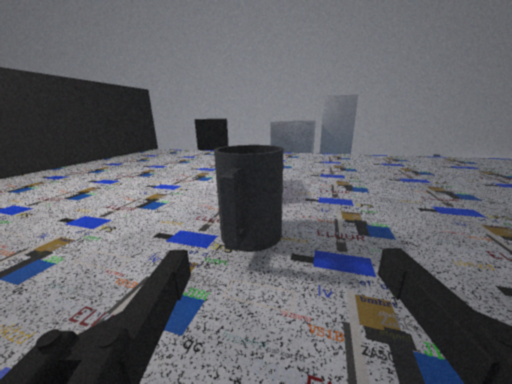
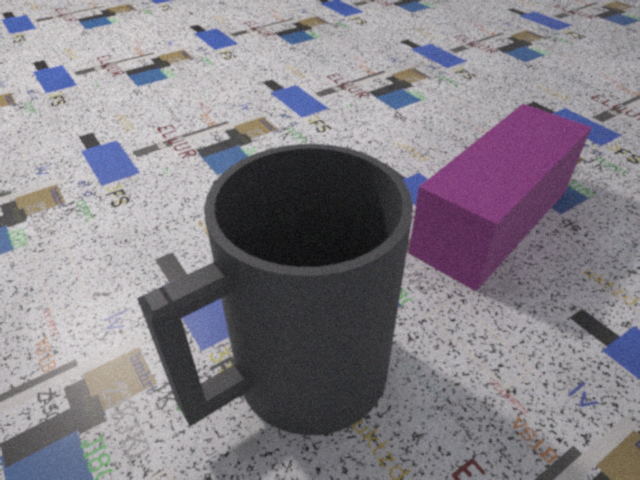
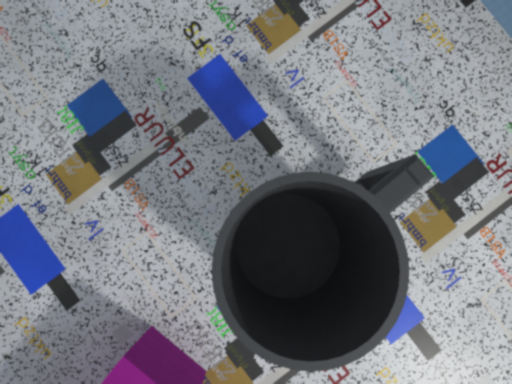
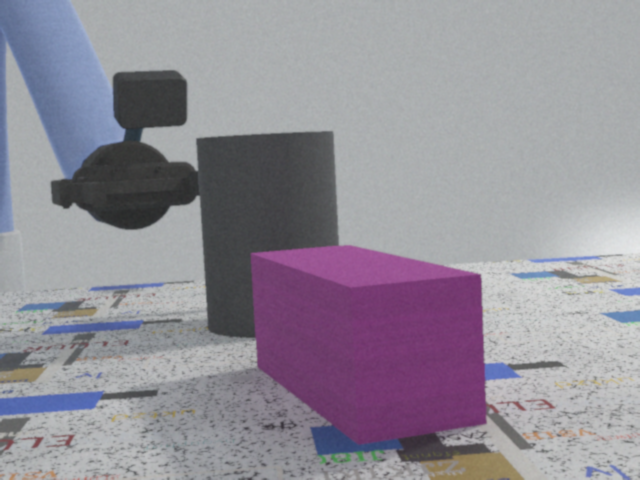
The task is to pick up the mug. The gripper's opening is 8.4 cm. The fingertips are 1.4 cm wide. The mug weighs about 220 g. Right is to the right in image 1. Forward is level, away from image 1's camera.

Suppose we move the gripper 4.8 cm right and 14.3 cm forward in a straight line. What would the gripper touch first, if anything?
The mug
